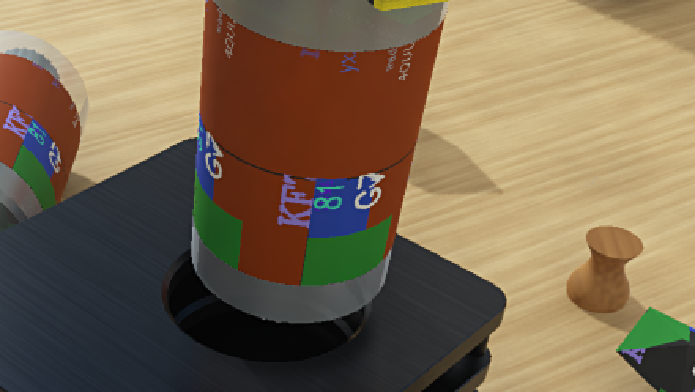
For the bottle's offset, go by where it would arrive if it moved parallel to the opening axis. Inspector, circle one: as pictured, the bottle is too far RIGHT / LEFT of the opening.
Right

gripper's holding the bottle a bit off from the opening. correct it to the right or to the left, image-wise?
to the left

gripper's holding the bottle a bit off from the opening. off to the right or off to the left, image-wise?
to the right

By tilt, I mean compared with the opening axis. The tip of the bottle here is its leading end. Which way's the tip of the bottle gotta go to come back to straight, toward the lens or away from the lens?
Toward

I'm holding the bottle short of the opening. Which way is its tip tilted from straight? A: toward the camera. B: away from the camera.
B

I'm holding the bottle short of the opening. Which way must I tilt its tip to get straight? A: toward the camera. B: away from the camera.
A

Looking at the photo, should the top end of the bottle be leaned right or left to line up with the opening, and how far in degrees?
Left, 2°

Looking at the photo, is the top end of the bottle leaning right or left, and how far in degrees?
Right, 2°

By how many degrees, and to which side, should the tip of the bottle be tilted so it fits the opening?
2° to the right

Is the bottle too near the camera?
No

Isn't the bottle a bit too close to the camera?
No

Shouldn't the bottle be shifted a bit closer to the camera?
Yes
